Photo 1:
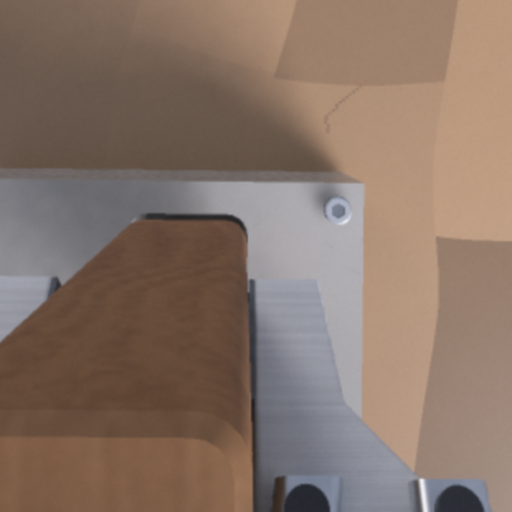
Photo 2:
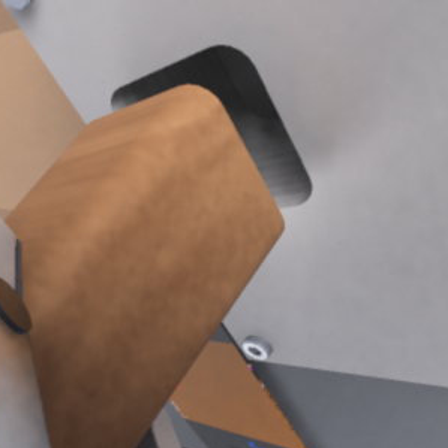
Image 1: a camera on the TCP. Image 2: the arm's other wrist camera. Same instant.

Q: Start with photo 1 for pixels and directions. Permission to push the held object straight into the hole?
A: Yes. It's lined up and straight, so push it straight in.
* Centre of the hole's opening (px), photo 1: (186, 274)
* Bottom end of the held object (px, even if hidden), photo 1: (184, 281)
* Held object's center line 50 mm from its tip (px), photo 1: (142, 392)
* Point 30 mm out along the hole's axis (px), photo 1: (169, 321)
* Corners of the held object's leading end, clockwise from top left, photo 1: (129, 224), (240, 226), (239, 337), (127, 336)
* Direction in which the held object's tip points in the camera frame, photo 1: [-0.01, 0.01, 1.00]
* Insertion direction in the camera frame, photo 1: [-0.01, 0.01, 1.00]
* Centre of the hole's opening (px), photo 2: (204, 146)
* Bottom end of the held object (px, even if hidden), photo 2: (183, 173)
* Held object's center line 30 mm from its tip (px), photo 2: (56, 336)
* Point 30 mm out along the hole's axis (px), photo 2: (82, 302)
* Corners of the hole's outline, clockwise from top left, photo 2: (100, 95), (239, 33), (322, 203), (182, 220)
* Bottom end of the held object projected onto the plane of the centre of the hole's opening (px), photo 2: (204, 146)
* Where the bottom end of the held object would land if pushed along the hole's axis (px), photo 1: (186, 274)

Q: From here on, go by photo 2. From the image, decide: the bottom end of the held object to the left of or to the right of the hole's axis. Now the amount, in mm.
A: 0.0 mm
